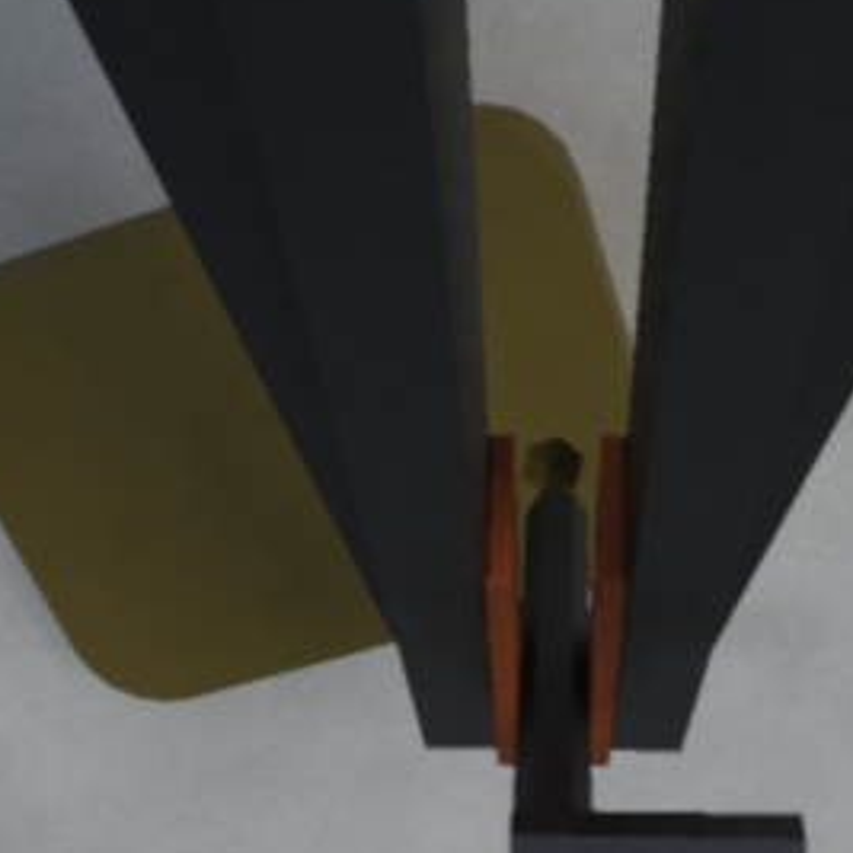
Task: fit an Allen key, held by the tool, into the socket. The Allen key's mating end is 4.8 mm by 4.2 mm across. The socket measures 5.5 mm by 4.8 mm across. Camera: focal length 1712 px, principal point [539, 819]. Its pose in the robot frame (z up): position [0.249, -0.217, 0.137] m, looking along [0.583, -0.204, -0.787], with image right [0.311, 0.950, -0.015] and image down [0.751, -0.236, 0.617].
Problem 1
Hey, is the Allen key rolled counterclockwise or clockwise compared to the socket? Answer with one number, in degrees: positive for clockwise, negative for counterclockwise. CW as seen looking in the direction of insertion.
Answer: 19

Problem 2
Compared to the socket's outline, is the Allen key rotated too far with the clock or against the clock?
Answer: with

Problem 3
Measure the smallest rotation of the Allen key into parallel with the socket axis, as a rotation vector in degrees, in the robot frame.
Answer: [0, 0, 0]

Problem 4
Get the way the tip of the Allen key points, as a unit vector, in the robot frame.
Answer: [0.00, 0.00, -1.00]

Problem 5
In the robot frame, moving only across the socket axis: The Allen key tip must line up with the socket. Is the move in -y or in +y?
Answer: -y

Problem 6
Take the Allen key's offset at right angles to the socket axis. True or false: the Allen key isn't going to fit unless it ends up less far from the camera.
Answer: False

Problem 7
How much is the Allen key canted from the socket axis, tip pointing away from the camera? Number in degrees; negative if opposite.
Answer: 0

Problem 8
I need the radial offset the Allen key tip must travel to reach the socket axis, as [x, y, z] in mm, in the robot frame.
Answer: [1.4, -0.9, 0.0]
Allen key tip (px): [556, 512]
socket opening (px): [552, 466]
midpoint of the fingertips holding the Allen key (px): [553, 706]
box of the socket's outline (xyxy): [522, 437, 583, 494]
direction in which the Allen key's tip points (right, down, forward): [0.02, -0.62, 0.79]
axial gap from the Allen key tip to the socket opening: 11.0 mm
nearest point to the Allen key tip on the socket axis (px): [551, 530]
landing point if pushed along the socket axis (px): [557, 448]
